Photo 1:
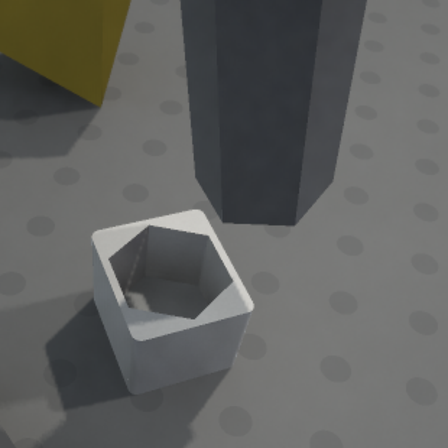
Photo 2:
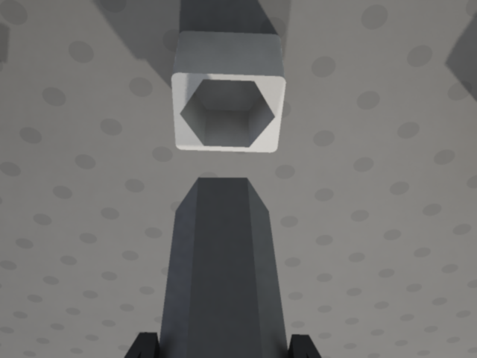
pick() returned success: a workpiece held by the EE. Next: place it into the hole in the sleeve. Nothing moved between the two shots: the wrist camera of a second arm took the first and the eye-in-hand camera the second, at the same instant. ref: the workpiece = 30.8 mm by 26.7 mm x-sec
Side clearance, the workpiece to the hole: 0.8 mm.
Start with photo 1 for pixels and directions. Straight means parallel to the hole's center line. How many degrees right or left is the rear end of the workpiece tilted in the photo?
10° left.
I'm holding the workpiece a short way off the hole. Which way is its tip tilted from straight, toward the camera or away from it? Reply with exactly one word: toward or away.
away
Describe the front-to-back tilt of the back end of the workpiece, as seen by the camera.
Leaning toward the camera
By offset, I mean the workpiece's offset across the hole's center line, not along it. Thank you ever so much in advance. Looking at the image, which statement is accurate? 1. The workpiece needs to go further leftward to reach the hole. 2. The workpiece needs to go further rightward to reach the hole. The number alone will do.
1
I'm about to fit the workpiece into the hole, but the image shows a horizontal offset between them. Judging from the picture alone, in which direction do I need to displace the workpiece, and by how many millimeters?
Left, 17 mm.
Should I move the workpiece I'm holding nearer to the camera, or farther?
I should move it nearer.
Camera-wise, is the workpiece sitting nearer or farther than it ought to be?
farther
